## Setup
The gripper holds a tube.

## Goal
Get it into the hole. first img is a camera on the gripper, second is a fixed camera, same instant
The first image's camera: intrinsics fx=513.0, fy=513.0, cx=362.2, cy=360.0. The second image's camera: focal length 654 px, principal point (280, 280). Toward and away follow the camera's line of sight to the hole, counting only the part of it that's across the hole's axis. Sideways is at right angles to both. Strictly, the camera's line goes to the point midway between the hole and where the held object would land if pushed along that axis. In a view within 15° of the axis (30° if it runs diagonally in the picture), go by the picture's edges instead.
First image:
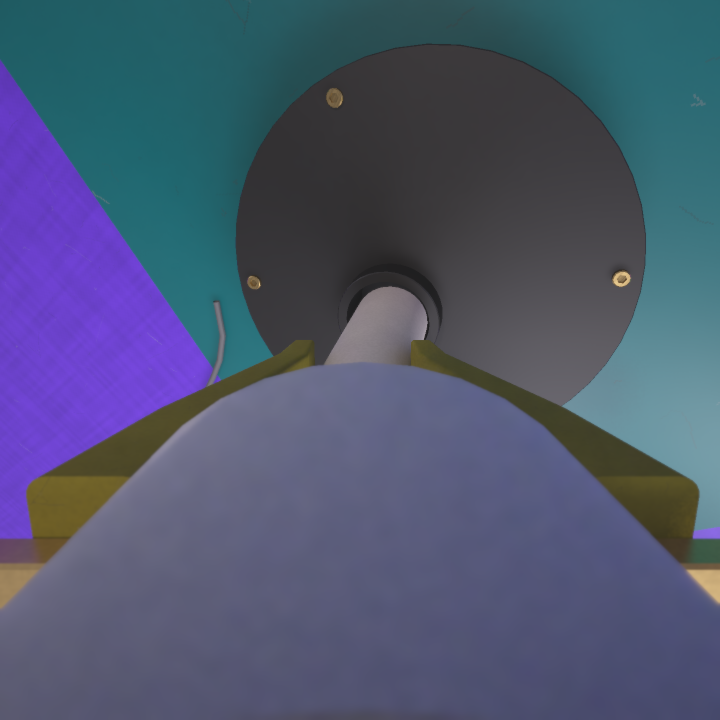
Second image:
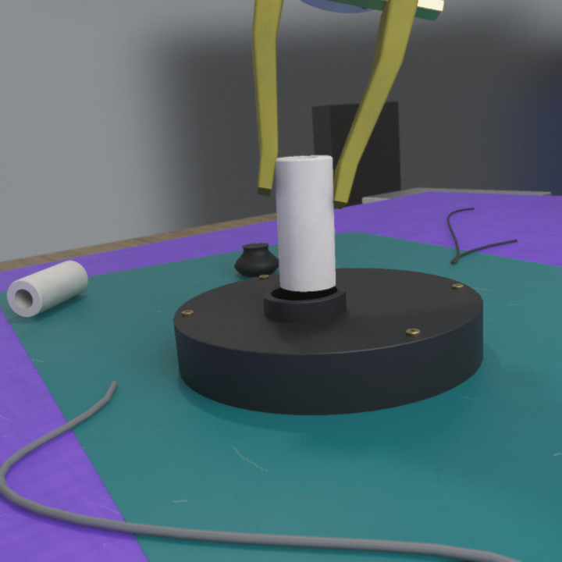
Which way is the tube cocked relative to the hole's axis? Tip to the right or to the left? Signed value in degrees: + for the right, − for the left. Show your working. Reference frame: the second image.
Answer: Tip at (307, 284)
50 mm back along its center line: (304, 186)
If it were straight, that would be at (301, 186)
The difference has a component of 2.8 px to the right
At about 2.02 px/mm, that's 2.8 / 2.02 = 1.4 mm
Its back end leans asin(1.4 / 50) = 2° that way, so its tip points to the left
Answer: -2

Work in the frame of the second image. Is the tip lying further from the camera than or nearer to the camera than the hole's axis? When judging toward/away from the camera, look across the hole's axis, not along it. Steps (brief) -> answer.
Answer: The second image: tip at (307, 284), hole at (304, 291)
The first image: tip at (391, 320), hole at (387, 322)
Let g be the gap along the axis, d the offset away from the second image's camera, and s the offset to the right in the second image
s ≈ 2.2 mm
In the second image it looks 3.5 mm out along the axis: 0.97 g + 0.25 d = 3.5
In the first image it looks -1.3 mm out along the axis: 0.45 g - 0.83 d - 0.33 s = -1.3
Solving: g = 3.0 mm, d = 2.3 mm
Answer: further
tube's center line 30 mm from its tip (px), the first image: (376, 355)
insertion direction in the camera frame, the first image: [0.25, -0.47, 0.85]
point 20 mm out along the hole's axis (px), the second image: (301, 253)
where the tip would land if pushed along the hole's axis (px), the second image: (308, 290)
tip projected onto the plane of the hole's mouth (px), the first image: (392, 317)
